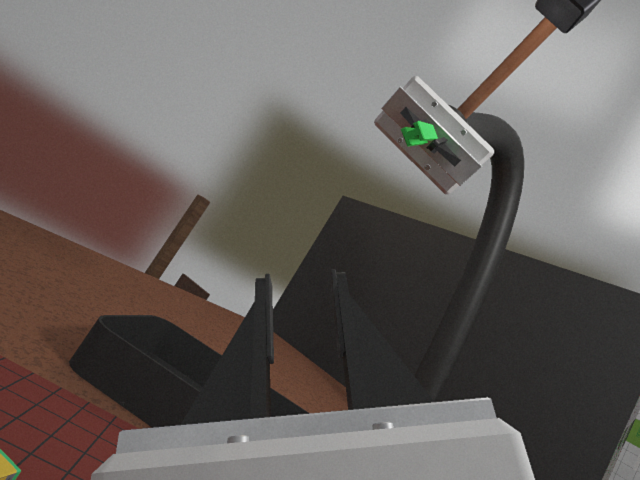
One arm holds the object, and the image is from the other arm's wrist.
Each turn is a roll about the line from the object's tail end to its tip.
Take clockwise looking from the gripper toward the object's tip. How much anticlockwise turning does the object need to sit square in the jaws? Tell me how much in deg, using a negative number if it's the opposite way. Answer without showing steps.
-23

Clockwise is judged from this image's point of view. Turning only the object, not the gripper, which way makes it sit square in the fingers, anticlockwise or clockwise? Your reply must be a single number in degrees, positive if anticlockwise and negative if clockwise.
23

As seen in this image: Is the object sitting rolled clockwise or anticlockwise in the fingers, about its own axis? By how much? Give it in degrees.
23 degrees clockwise

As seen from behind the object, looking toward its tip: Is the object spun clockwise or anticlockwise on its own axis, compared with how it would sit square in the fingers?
Anticlockwise
